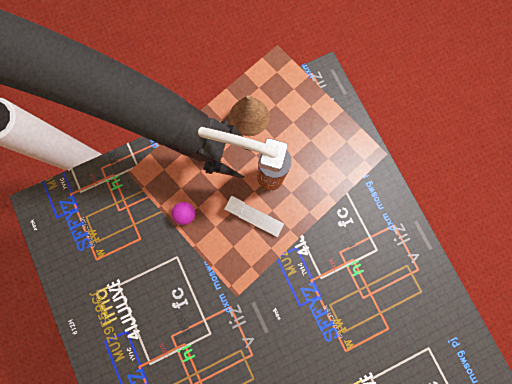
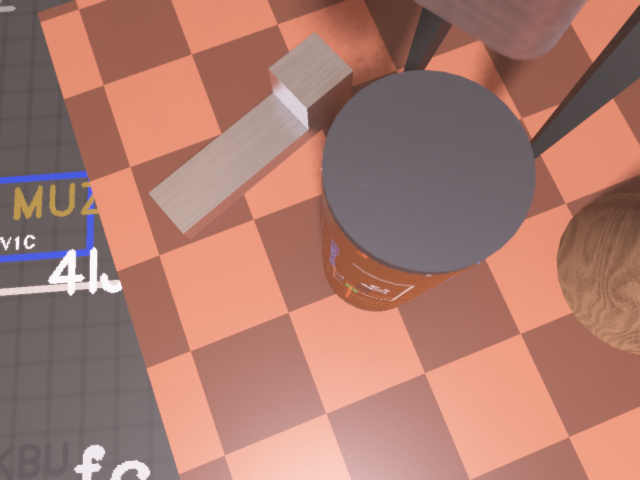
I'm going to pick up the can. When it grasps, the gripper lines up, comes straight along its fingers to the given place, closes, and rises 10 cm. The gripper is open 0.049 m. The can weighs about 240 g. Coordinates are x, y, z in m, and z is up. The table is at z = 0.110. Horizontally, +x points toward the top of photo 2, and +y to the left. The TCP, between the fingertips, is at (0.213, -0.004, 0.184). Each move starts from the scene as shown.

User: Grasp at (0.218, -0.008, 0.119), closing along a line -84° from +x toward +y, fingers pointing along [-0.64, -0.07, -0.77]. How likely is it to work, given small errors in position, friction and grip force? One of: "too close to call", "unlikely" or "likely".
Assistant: unlikely

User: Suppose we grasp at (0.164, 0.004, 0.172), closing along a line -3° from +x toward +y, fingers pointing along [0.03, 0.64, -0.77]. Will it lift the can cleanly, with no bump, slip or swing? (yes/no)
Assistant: no

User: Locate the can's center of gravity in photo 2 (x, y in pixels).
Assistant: (392, 229)
